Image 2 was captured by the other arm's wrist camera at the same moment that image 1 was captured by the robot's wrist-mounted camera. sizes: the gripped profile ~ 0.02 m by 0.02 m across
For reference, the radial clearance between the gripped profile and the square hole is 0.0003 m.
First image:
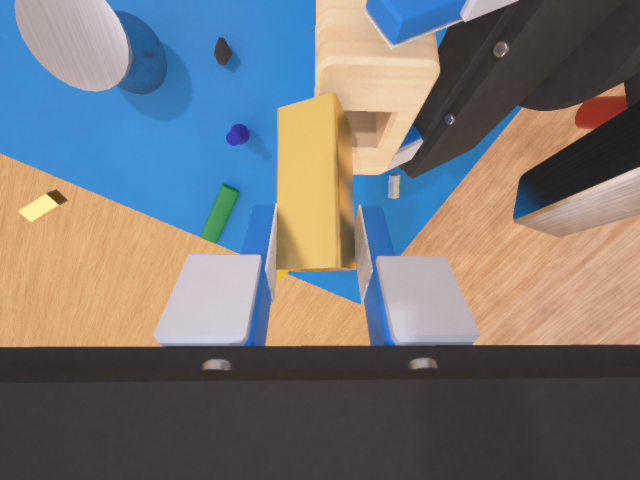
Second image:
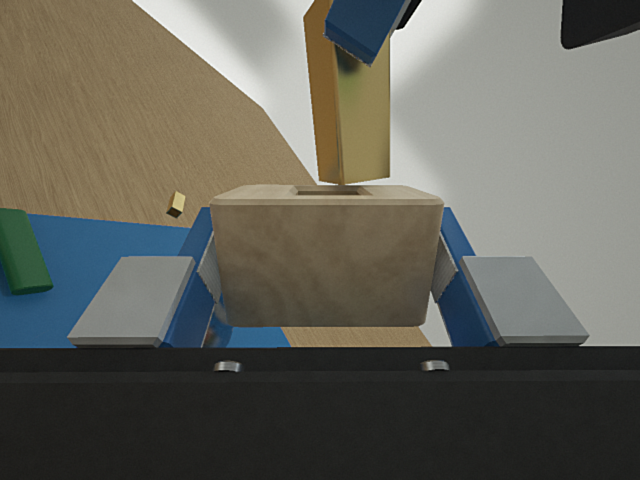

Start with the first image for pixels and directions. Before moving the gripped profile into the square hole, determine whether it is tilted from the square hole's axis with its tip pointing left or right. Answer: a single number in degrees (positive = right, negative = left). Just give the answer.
-1

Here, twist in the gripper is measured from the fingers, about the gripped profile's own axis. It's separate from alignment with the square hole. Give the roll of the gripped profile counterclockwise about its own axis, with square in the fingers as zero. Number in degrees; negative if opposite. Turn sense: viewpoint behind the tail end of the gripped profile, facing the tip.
23

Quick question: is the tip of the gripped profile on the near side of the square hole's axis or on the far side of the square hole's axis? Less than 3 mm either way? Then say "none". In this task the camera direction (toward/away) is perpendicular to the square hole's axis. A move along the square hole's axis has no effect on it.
near side

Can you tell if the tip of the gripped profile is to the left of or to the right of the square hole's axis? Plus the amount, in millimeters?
left, 14.6 mm

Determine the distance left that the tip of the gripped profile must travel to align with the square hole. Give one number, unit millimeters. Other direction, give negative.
-14.6

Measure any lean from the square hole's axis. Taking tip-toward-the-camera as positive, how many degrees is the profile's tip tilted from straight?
6 degrees

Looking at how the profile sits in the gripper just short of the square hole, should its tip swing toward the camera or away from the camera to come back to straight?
Its tip should swing 6° away from the camera.

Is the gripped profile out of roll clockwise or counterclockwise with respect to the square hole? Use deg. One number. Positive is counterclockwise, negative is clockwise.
23

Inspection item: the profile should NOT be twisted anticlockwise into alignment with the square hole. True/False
True
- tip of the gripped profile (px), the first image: (316, 119)
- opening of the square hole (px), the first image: (357, 134)
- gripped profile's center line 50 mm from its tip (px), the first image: (318, 267)
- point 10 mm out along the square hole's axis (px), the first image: (358, 157)
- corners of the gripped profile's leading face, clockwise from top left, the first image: (275, 108), (335, 91), (352, 129), (302, 140)
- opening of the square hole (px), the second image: (328, 189)
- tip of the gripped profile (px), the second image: (352, 179)
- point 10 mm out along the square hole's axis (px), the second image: (328, 156)
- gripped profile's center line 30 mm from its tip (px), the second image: (348, 85)
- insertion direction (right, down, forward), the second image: [0.00, 0.94, 0.33]
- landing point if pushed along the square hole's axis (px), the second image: (352, 184)
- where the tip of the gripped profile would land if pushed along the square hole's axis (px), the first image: (316, 114)

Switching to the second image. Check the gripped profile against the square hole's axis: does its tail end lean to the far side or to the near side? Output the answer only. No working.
near side
